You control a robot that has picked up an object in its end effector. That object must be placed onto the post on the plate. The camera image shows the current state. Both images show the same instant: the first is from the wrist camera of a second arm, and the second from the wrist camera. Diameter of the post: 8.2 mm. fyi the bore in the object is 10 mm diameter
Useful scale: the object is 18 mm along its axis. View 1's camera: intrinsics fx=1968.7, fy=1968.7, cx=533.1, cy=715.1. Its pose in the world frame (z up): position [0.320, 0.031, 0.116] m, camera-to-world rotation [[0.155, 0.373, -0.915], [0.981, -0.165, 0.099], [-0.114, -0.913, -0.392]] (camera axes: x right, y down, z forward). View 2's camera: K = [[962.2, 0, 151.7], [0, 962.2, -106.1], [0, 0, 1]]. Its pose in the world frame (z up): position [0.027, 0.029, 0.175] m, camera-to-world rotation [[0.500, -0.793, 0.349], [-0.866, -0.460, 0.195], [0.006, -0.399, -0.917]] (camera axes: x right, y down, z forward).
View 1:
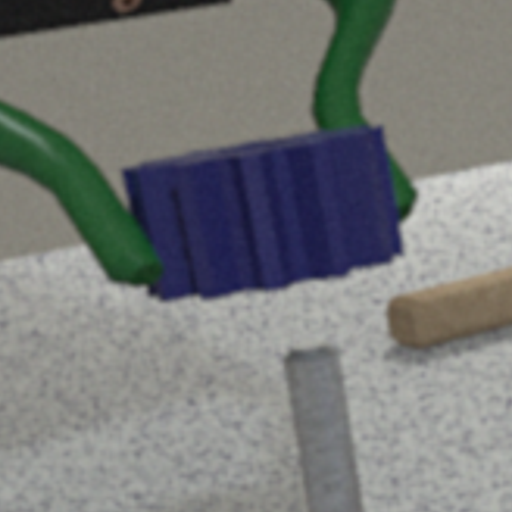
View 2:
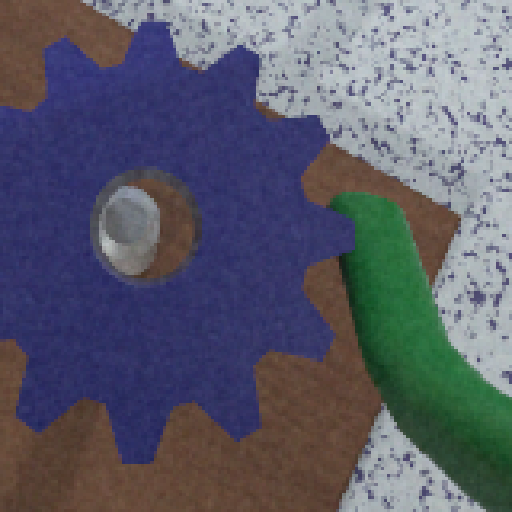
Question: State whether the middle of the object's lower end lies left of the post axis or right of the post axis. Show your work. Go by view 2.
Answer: Bottom at [146, 228], post at [125, 221]
Gap along the axis ≈ 10.4 mm
Pushed straight on, it lands at [146, 235]
Its miss has a component of 21.1 px right
Scale that way ≈ 8.62 px/mm
Offset = 21.1 / 8.62 = 2.4 mm
Final answer: right
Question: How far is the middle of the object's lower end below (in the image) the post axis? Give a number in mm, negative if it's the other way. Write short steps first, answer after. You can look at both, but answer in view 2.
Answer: Bottom at [146, 228], post at [125, 221]
Gap along the axis ≈ 10.4 mm
Pushed straight on, it lands at [146, 235]
Its miss has a component of 14.4 px down in the image
Scale that way ≈ 9.1 px/mm
Offset = 14.4 / 9.1 = 1.6 mm
Final answer: +1.6
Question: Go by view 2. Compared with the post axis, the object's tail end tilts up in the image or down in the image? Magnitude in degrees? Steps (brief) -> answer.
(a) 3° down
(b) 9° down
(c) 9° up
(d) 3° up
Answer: Bottom at [146, 228]
10 mm back along its center line: [146, 227]
If it were straight, that would be at [146, 220]
The difference has a component of 7.1 px down in the image
At about 10.96 px/mm, that's 7.1 / 10.96 = 0.6 mm
Its tail end leans asin(0.6 / 10) = 3° that way, so its bottom points up in the image
Final answer: a
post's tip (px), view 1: [309, 344]
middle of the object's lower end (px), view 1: [277, 275]
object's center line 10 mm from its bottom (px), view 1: [263, 204]
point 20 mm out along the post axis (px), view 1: [286, 204]
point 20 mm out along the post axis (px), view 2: [121, 203]
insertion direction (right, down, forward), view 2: [-0.01, 0.40, 0.92]
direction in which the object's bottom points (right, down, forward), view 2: [0.00, 0.34, 0.94]
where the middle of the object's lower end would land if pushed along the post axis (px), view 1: [289, 347]
